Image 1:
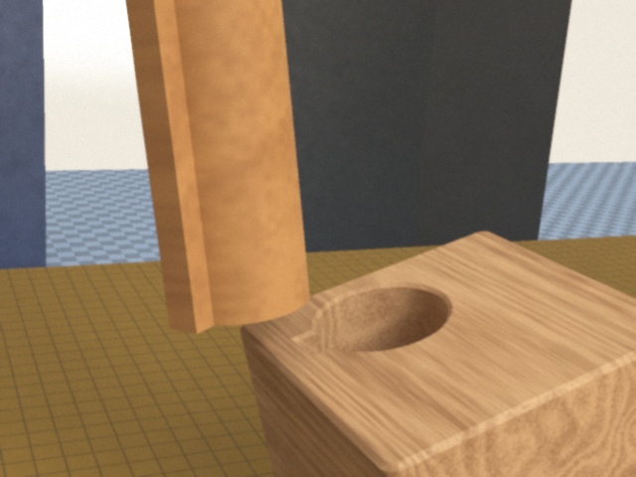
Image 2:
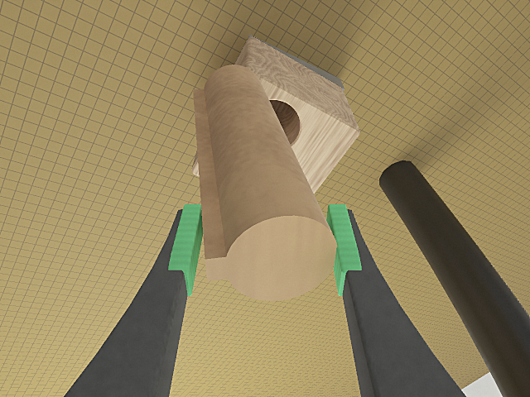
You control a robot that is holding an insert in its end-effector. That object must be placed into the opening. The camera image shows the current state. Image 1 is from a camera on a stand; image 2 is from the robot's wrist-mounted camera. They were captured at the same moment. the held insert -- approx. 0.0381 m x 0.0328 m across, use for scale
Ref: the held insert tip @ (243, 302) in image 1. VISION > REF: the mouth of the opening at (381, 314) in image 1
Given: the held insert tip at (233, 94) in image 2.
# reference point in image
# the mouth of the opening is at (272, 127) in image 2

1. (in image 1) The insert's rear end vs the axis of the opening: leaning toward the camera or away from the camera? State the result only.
away

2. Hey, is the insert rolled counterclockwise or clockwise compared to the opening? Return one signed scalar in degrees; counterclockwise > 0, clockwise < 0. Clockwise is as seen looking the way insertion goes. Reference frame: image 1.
29

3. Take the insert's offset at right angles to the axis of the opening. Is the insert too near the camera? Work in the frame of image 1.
Yes

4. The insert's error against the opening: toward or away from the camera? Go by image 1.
Toward
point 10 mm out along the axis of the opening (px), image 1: (375, 279)
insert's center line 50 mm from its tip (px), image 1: (220, 99)
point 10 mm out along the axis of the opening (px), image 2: (272, 134)
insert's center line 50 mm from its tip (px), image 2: (245, 134)
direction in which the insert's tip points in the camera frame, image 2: [-0.17, -0.56, 0.81]
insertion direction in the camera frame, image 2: [0.00, -0.58, 0.81]
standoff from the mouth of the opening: 11.5 mm
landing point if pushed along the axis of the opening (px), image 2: (234, 87)
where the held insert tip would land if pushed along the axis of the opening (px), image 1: (252, 342)
